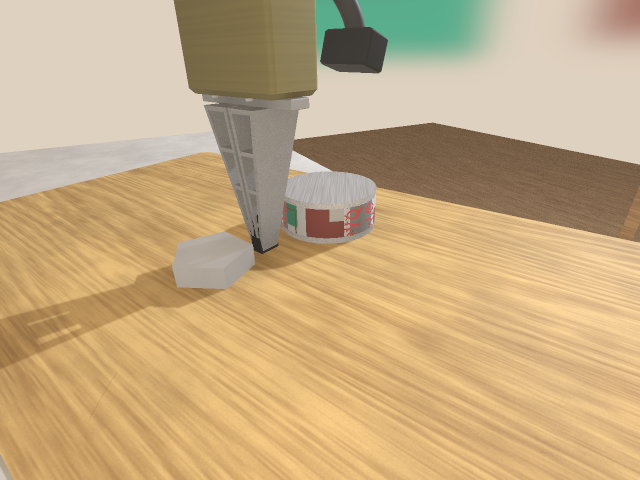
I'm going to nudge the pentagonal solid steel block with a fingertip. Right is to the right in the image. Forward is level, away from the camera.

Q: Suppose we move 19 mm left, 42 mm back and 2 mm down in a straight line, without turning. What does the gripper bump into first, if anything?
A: The pentagonal solid steel block
